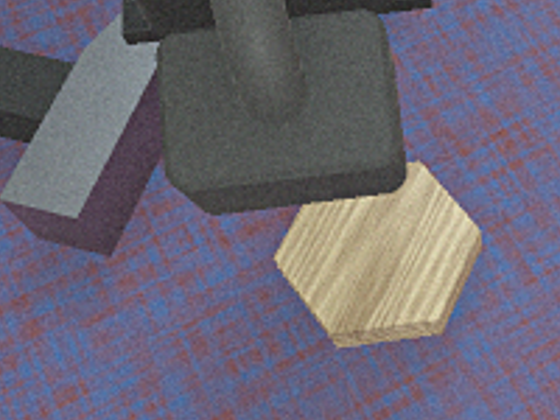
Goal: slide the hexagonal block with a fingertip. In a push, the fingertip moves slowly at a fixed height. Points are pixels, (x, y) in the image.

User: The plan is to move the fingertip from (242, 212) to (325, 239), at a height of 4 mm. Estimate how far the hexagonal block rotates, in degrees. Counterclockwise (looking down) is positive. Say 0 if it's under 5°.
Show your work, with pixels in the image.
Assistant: In the image, it goes mostly right.
The center of mass is at (380, 252).
The push's line passes through the center of mass.
Pushing right, through the center of mass, slides it with almost no turn.
Answer: 0
